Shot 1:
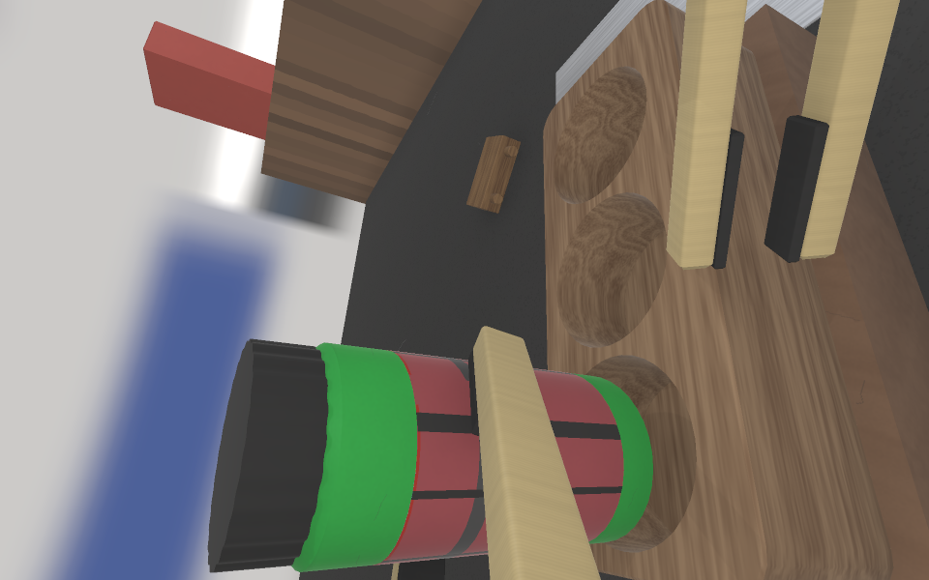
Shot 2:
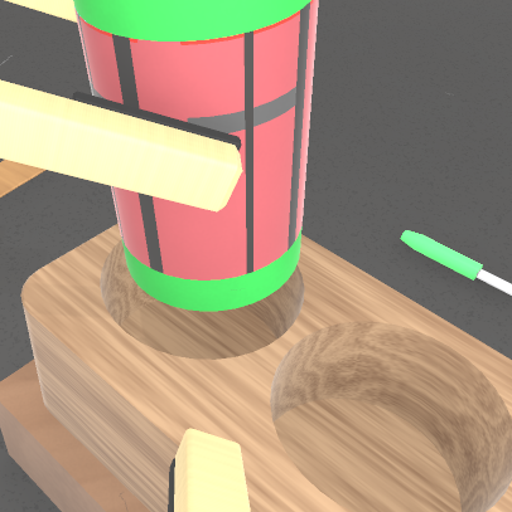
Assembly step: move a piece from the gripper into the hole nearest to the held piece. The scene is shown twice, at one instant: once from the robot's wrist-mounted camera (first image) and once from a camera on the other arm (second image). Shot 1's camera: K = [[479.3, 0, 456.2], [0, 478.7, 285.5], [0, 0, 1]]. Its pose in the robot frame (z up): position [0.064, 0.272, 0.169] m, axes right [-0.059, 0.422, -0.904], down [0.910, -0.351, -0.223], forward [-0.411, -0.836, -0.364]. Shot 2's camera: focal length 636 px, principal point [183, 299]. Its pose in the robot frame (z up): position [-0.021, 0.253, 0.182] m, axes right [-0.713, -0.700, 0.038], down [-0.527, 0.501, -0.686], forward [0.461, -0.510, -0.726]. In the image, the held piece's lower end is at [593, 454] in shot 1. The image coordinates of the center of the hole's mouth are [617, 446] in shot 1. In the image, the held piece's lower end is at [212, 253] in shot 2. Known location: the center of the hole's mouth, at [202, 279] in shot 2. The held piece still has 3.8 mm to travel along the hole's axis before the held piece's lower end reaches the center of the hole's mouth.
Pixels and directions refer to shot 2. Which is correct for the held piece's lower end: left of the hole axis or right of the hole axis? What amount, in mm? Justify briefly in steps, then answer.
Leading end at [212, 253], hole at [202, 279]
Gap along the axis ≈ 3.8 mm
Pushed straight in, it lands at [211, 264]
Its miss has a component of 7.6 px right
Scale that way ≈ 4.15 px/mm
Offset = 7.6 / 4.15 = 1.8 mm
Final answer: 1.8 mm right
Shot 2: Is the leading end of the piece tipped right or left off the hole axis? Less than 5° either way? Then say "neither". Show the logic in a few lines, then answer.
Leading end at [212, 253]
50 mm back along its center line: [199, 52]
If it were straight, that would be at [231, 50]
The difference has a component of 32.1 px left
At about 5.48 px/mm, that's 32.1 / 5.48 = 5.9 mm
Its rear end leans asin(5.9 / 50) = 7° that way, so its leading end points right
Final answer: Right
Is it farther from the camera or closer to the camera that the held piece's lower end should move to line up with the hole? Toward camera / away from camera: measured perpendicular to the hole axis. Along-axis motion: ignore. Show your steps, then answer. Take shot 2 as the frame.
Shot 2: leading end at [212, 253], hole at [202, 279]
Shot 1: leading end at [593, 454], hole at [617, 446]
Let g be the gap along the axis, d the offset away from shot 2's camera, and s the offset to the right in shot 2
s ≈ 1.8 mm
In shot 2 it looks 6.5 mm out along the axis: 0.71 g + 0.7 d - 0.01 s = 6.5
In shot 1 it looks 2.8 mm across the axis (down is positive): 0.75 d - 0.67 s = 2.8
Solving: g = 3.9 mm, d = 5.3 mm
Final answer: Closer
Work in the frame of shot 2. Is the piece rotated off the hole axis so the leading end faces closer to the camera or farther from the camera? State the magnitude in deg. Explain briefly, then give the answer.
If it were straight, the piece would be seen about 48° from end-on
It's seen about 47° from end-on
Its rear end leans 48 - 47 = 1° closer to the camera, so its leading end points farther from the camera
Final answer: 1° farther
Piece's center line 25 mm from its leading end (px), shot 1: [517, 453]
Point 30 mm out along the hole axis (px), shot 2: [211, 175]
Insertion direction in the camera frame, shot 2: [-0.04, 0.69, 0.73]
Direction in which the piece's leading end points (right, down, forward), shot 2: [0.08, 0.68, 0.73]
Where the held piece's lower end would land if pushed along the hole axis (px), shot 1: [604, 455]
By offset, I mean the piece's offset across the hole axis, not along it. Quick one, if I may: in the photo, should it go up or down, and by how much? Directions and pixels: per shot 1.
Up, 2.7 mm
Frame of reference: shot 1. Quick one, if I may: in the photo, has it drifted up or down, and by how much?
Down, 2.7 mm
